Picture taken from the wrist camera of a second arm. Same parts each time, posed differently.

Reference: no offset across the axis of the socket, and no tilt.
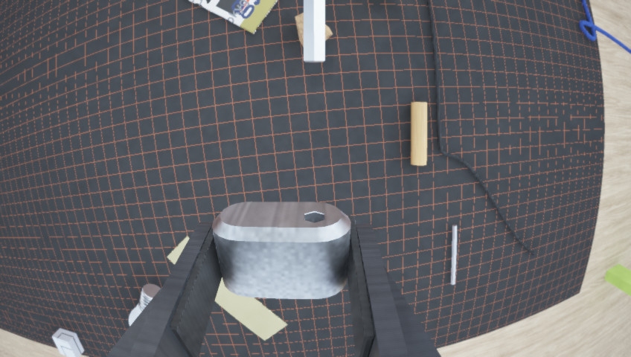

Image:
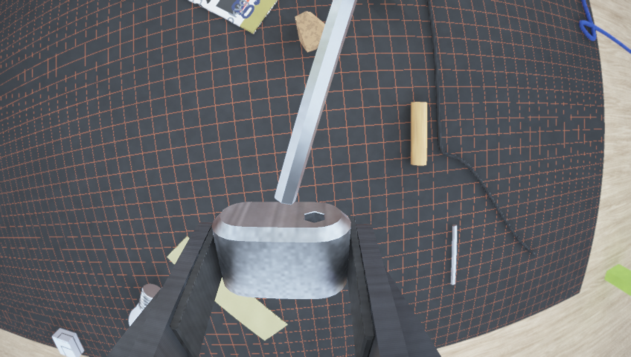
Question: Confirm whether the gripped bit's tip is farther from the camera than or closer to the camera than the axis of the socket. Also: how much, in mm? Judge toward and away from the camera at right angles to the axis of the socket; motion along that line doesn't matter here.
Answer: closer, 2 mm
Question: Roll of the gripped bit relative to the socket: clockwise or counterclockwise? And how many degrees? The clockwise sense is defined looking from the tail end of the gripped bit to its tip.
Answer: clockwise, 15°
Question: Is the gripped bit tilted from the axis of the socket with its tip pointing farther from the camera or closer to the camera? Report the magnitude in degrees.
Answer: closer, 4°
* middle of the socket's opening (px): (314, 216)
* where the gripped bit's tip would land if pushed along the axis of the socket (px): (285, 223)
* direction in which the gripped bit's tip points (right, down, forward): [-0.29, 0.92, 0.28]

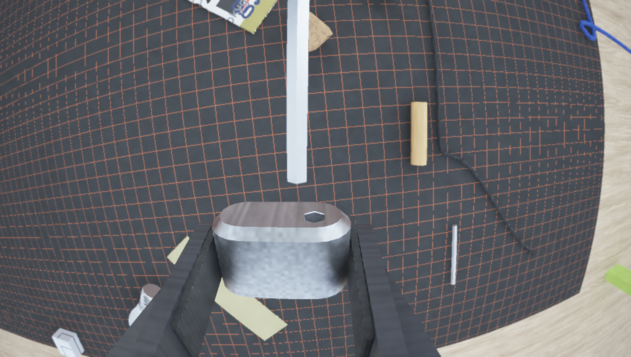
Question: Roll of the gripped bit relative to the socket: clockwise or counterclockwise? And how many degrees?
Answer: 0°
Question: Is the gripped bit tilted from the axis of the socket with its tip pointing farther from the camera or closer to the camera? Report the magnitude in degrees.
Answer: 0°
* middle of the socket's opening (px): (314, 216)
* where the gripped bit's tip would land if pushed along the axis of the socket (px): (298, 216)
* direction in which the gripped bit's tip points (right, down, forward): [-0.02, 0.93, 0.37]

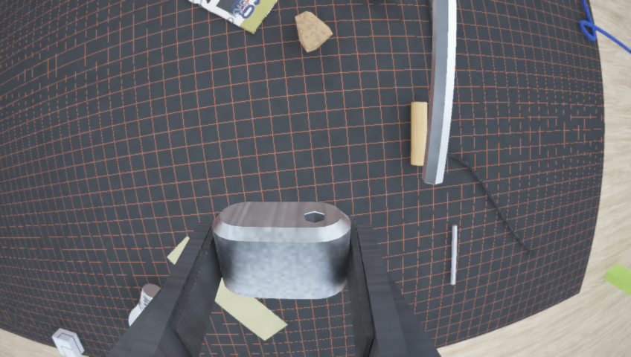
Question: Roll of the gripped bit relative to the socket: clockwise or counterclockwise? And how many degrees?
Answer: clockwise, 3°
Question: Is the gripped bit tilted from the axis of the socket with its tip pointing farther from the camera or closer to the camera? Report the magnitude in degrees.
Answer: 0°
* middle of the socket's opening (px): (314, 216)
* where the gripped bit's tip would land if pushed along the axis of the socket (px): (424, 224)
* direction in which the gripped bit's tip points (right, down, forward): [0.00, 0.93, 0.37]

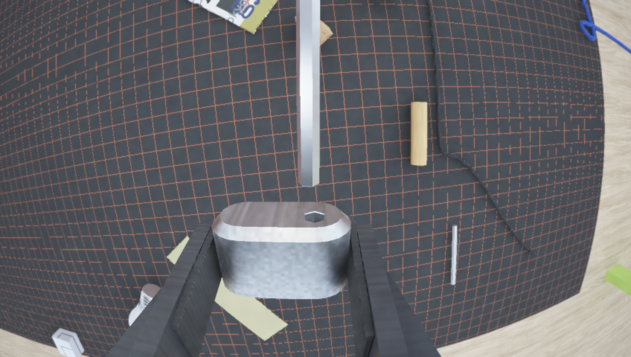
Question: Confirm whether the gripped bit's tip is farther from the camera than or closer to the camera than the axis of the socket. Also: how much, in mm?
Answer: 0 mm
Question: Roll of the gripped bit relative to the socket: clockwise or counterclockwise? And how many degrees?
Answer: counterclockwise, 22°
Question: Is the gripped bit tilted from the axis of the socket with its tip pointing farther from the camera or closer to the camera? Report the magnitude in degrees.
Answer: 0°
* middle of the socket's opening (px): (314, 216)
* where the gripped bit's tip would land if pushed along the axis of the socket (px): (309, 216)
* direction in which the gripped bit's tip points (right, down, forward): [0.00, 0.93, 0.37]

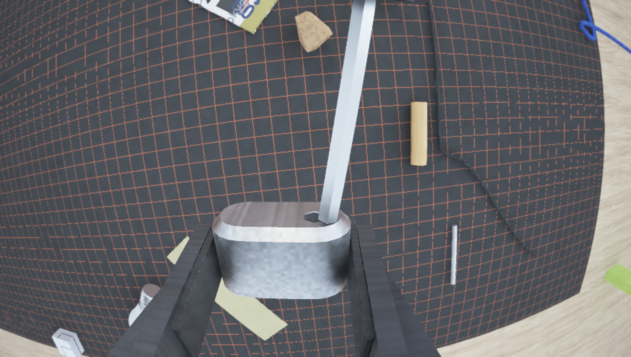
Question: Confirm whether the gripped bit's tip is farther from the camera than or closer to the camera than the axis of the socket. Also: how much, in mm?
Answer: closer, 2 mm
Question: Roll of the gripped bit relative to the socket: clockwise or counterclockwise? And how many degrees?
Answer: clockwise, 4°
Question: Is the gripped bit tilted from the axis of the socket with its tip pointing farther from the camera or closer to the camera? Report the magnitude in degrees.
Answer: farther, 2°
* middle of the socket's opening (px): (314, 216)
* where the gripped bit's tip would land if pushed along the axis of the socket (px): (327, 220)
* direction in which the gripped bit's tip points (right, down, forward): [-0.14, 0.91, 0.39]

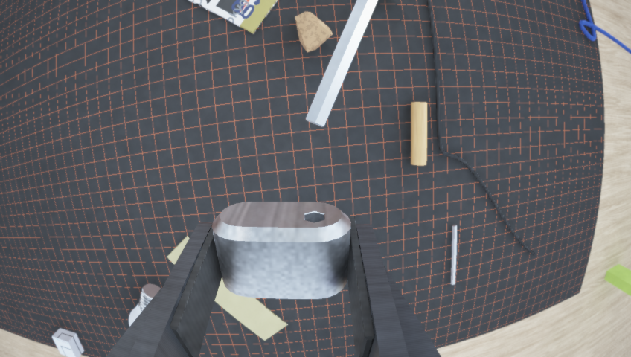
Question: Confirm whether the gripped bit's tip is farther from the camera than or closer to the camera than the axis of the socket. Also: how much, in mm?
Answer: farther, 1 mm
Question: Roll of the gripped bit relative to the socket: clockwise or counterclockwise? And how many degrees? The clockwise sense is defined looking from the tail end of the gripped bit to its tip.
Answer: counterclockwise, 2°
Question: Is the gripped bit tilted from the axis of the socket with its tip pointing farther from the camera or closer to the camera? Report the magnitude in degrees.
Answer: closer, 11°
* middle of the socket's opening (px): (314, 216)
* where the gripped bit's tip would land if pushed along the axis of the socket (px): (314, 213)
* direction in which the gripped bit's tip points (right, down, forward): [-0.38, 0.91, 0.16]

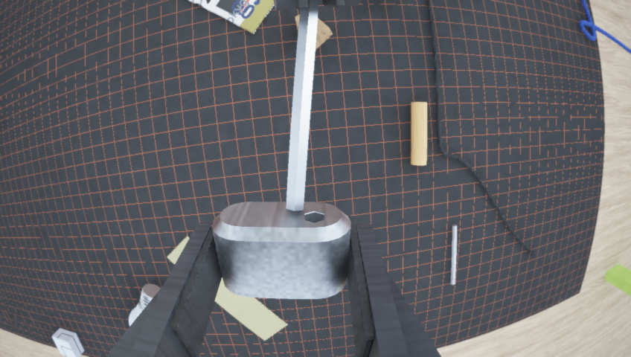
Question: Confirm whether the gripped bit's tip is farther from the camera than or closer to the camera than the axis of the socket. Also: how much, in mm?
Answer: farther, 3 mm
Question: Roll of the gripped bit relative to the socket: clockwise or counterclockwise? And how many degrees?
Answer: counterclockwise, 2°
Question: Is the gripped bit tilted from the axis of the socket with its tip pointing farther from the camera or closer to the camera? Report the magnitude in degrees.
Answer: closer, 9°
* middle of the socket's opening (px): (314, 216)
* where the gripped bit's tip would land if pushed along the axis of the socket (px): (294, 210)
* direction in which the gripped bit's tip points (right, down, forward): [-0.08, 0.97, 0.22]
